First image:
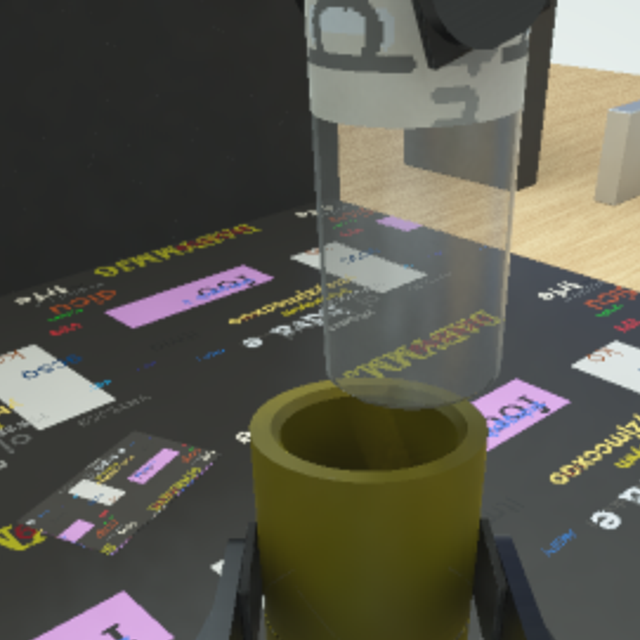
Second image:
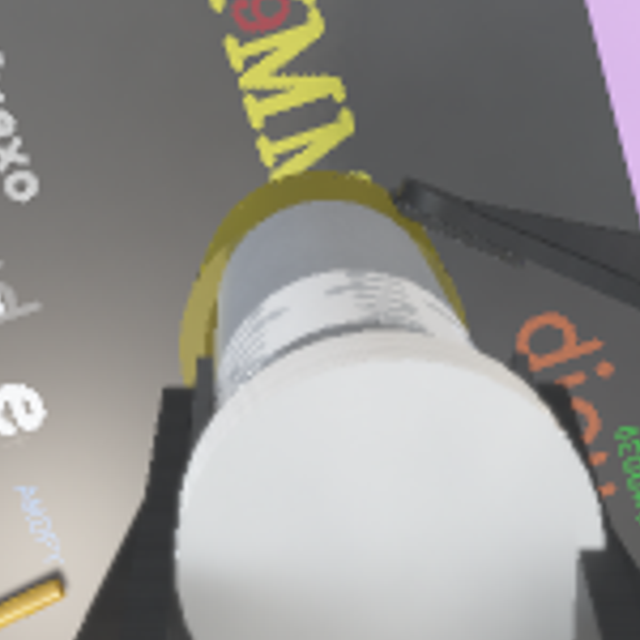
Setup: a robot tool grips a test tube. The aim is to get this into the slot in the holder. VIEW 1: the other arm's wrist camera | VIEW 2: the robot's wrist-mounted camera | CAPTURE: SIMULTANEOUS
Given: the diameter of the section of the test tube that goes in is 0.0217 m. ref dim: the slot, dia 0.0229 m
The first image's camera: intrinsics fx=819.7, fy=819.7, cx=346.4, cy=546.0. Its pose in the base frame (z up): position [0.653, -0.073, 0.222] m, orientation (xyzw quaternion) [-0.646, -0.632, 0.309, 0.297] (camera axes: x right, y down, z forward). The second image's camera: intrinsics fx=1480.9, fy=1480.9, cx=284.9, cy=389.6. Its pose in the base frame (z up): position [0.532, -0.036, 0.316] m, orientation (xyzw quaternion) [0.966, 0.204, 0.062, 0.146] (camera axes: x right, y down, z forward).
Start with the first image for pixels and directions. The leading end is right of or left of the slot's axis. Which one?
Right
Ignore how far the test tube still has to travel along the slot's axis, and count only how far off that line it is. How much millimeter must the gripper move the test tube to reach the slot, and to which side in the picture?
5.4 mm to the left
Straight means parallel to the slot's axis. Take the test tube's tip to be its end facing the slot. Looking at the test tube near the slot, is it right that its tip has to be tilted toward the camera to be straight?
Yes
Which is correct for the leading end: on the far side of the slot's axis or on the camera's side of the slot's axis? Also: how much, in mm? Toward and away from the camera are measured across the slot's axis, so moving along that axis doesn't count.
Far side, 2.8 mm
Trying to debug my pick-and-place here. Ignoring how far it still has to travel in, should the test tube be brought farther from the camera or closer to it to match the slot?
Closer
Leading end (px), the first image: [412, 371]
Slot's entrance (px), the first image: [368, 423]
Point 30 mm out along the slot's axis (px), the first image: [371, 168]
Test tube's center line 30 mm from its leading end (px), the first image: [416, 105]
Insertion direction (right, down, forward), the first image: [0.01, 0.83, 0.56]
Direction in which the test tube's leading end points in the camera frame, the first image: [0.04, 0.79, 0.62]
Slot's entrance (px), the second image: [323, 351]
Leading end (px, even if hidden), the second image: [325, 305]
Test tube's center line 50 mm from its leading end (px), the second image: [373, 495]
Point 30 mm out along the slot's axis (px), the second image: [328, 432]
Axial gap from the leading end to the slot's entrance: 6.0 mm
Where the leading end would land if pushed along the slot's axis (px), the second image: [324, 294]
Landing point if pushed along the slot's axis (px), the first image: [410, 415]
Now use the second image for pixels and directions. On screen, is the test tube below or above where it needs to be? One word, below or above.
above
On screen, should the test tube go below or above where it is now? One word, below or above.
below
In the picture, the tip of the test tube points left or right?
left
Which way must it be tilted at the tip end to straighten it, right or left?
right
